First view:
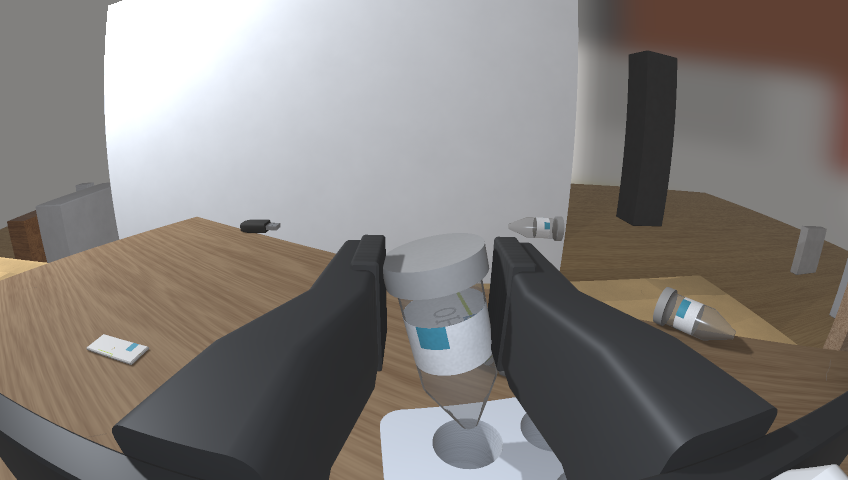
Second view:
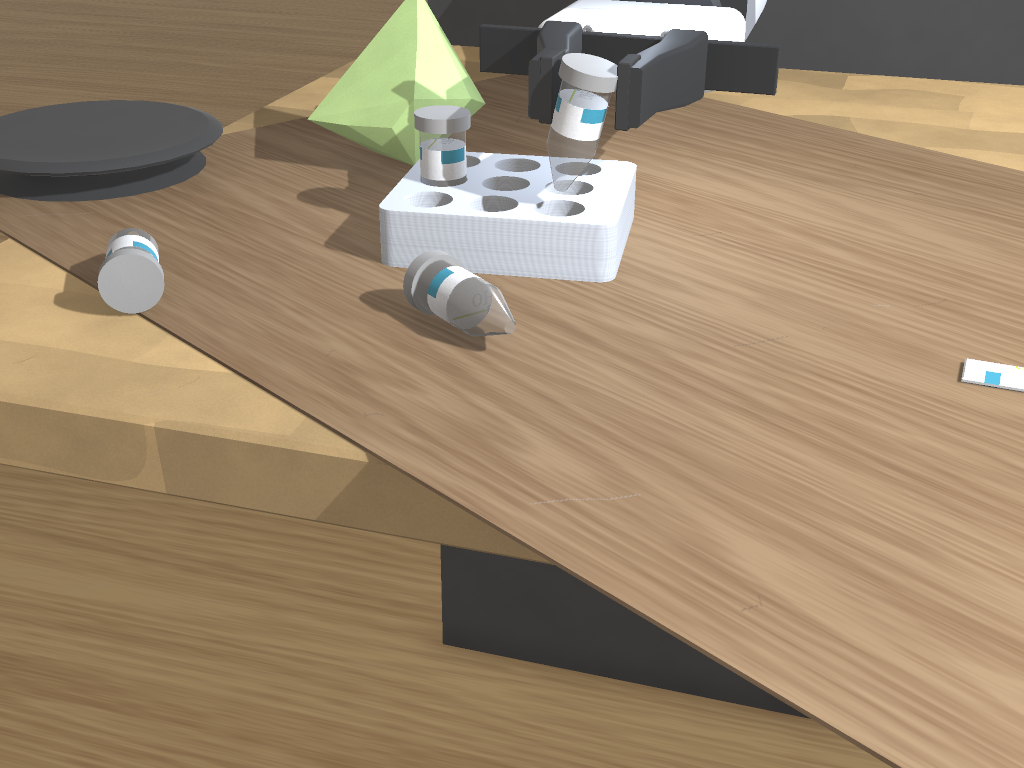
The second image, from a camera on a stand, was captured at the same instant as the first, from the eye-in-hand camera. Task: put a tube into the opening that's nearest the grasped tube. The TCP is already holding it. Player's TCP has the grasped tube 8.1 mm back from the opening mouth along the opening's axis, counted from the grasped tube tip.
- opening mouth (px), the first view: [467, 442]
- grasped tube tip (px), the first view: [469, 423]
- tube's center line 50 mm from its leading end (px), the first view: [433, 259]
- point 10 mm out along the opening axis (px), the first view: [471, 419]
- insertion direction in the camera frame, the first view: [-0.02, 0.96, 0.29]
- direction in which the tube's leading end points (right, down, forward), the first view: [0.21, 0.95, 0.25]
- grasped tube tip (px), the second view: [560, 188]
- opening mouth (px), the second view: [559, 208]
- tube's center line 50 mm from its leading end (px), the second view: [591, 70]
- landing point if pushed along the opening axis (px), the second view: [559, 208]
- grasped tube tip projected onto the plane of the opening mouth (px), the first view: [467, 441]
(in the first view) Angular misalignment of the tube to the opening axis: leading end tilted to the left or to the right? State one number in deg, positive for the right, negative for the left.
13.7
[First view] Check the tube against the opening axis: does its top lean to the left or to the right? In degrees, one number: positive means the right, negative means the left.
-13.7
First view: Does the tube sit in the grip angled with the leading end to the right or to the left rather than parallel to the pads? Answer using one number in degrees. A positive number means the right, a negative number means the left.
13.4
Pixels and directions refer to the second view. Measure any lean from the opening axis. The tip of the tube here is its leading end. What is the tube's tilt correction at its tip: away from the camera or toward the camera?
The tip needs 6.2° toward the camera.
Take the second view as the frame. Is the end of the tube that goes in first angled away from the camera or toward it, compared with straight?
away
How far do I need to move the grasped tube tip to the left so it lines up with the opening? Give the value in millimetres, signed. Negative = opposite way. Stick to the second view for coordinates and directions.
0.1
